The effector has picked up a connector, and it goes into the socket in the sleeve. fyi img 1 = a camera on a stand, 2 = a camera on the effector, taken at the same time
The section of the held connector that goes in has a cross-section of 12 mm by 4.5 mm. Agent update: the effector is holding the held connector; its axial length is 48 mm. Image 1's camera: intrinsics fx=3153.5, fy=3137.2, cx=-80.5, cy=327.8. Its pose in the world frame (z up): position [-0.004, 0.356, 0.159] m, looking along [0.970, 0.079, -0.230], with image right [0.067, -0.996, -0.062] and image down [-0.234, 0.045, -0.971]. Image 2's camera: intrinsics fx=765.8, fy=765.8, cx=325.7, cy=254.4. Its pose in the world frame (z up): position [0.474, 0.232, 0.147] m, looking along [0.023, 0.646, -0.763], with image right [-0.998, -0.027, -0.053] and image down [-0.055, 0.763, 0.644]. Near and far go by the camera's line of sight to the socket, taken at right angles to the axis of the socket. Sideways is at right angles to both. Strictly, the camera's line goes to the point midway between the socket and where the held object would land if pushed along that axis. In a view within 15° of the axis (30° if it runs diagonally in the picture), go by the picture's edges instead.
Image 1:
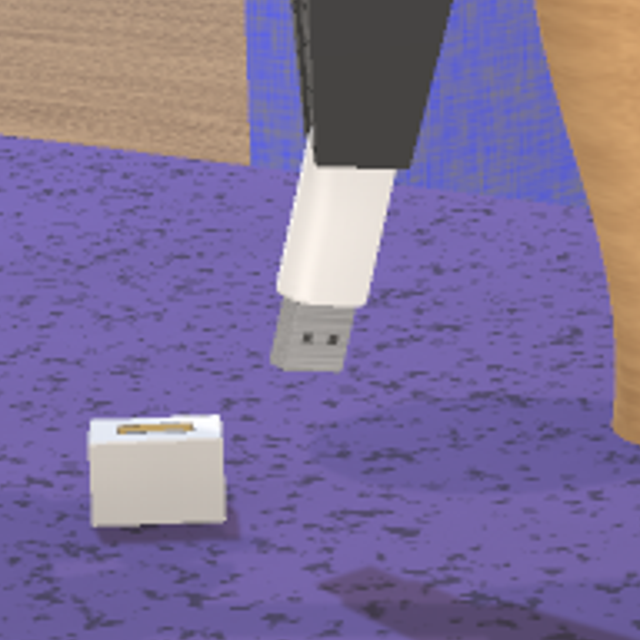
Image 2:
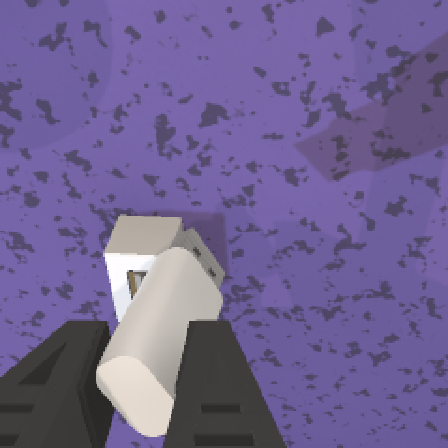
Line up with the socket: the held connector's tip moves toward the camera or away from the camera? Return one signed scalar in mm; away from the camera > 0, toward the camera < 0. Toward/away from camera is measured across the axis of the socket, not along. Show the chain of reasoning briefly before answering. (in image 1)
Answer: Image 1: leading end at [305, 367], socket at [155, 428]
Image 2: leading end at [200, 254], socket at [142, 291]
Let g be the gap along the axis, d the offset away from image 1's camera, and s the offset to the right in image 1
s ≈ 25.6 mm
In image 1 it looks 9.0 mm out along the axis: 0.96 g + 0.26 d - 0.01 s = 9.0
In image 2 it looks 8.6 mm across the axis (right is positive): -0.94 d - 0.34 s = 8.6
Solving: g = 14.6 mm, d = -18.4 mm
=> 18.4
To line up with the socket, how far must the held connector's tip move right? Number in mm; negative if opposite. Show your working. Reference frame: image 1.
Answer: Leading end at [305, 367], socket at [155, 428]
Gap along the axis ≈ 14.5 mm
Pushed straight in, it lands at [308, 451]
Its miss has a component of 152.0 px right
Scale that way ≈ 5.94 px/mm
Offset = 152.0 / 5.94 = 25.6 mm
=> -25.6
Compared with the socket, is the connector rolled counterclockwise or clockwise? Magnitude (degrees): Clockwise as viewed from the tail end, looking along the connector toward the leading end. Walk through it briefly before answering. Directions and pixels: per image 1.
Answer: Across its leading end, its midline runs from [275, 366] to [334, 368]
Matched to the socket, that would run from [269, 360] to [341, 374]
So it's rolled about 33° counterclockwise
=> Counterclockwise, 33°
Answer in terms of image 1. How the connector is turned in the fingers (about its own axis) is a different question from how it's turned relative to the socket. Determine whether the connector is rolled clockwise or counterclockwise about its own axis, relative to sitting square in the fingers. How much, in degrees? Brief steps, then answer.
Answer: Across its leading end, its midline runs from [275, 366] to [334, 368]
Square in the fingers, that would run from [269, 361] to [340, 374]
So it's rolled about 30° counterclockwise
=> Counterclockwise, 30°
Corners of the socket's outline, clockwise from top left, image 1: [118, 426], [191, 423], [192, 431], [118, 434]
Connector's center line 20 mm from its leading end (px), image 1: [330, 252]
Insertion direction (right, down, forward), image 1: [0.06, 0.97, 0.23]
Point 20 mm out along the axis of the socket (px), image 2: [120, 353]
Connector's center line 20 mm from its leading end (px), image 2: [179, 303]
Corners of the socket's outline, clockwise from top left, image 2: [127, 271], [149, 272], [156, 311], [135, 309]
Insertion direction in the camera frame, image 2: [0.05, -0.64, 0.76]
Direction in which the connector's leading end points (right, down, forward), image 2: [0.04, -0.44, 0.90]
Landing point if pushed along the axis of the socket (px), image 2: [212, 211]
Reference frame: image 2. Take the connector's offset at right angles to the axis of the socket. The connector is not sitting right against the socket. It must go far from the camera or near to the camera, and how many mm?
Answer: Far from the camera, by 29.9 mm.
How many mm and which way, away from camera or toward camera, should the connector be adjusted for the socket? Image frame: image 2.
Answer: 29.9 mm away from the camera.
